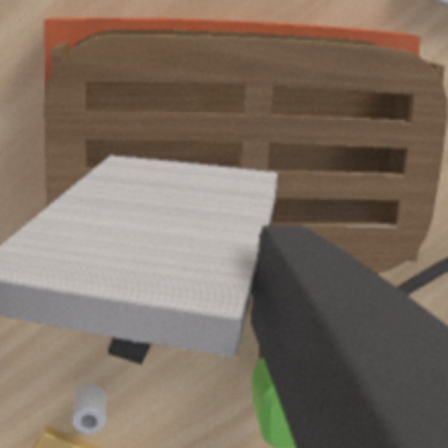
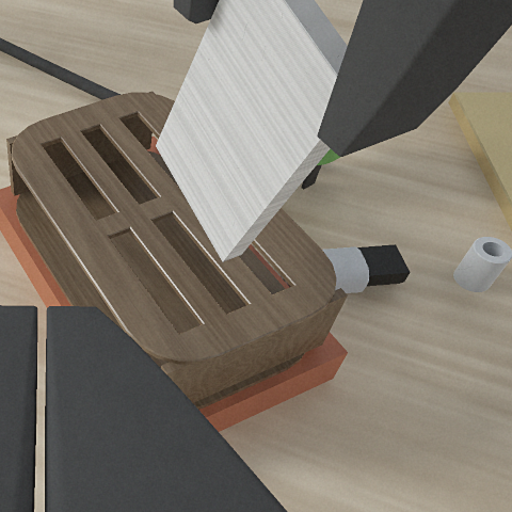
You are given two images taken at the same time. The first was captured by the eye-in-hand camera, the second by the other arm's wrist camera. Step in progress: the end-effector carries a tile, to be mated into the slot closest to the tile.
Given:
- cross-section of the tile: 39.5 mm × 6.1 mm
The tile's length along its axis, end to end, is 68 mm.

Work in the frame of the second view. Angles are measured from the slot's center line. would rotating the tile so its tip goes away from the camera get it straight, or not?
no

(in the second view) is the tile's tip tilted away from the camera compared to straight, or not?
yes

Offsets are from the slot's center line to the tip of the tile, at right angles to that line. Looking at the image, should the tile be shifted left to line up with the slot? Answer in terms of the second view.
No

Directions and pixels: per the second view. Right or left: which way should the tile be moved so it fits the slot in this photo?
right

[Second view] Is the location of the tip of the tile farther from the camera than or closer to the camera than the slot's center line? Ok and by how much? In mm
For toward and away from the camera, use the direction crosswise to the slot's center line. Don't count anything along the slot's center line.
farther, 3.5 mm

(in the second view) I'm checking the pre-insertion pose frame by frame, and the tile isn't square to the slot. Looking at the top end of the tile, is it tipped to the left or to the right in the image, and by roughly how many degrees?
To the right, about 12°

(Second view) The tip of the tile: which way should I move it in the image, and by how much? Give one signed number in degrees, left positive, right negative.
-12°

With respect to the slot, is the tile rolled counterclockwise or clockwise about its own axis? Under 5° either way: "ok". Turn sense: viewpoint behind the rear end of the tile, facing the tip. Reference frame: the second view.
ok

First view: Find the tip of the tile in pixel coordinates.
[191, 176]

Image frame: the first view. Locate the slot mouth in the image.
[163, 155]

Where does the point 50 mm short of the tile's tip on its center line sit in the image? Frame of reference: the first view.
[131, 262]

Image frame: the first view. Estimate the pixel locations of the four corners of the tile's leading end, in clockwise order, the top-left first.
[110, 155], [276, 172], [274, 197], [110, 179]

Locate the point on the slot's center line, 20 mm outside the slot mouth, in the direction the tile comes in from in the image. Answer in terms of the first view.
[169, 177]

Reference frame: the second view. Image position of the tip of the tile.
[197, 199]

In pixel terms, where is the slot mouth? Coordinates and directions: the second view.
[198, 259]

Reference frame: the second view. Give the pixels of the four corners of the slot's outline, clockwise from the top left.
[151, 219], [172, 211], [249, 303], [226, 313]

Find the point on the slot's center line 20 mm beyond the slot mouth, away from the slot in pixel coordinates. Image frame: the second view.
[208, 211]

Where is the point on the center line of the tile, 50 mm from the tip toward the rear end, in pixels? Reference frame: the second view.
[270, 78]

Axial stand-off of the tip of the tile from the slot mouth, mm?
20.5 mm

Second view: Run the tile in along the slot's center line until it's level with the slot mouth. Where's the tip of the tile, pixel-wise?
[187, 248]

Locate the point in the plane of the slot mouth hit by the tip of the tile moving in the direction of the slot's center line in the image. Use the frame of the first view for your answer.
[183, 154]
